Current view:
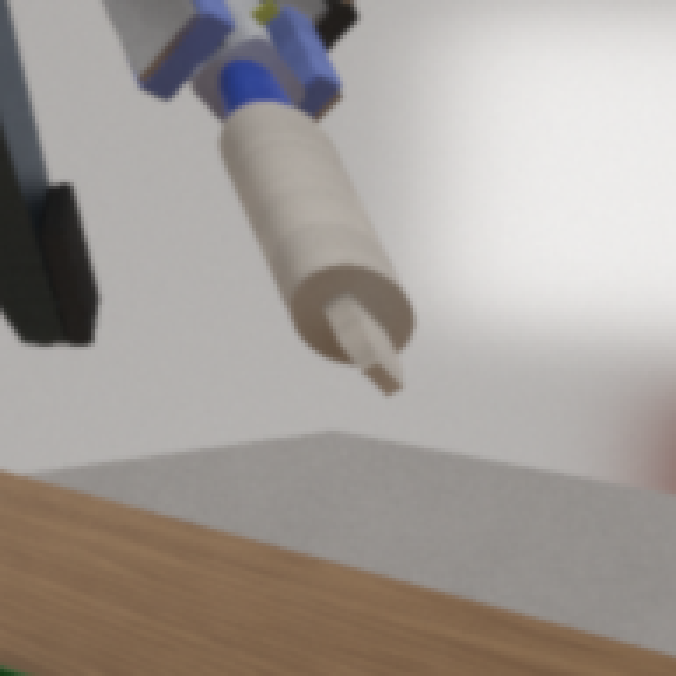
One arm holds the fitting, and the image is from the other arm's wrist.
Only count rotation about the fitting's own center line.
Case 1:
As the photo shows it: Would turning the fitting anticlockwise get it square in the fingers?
Yes

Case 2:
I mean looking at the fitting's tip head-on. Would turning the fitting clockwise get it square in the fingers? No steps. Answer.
No
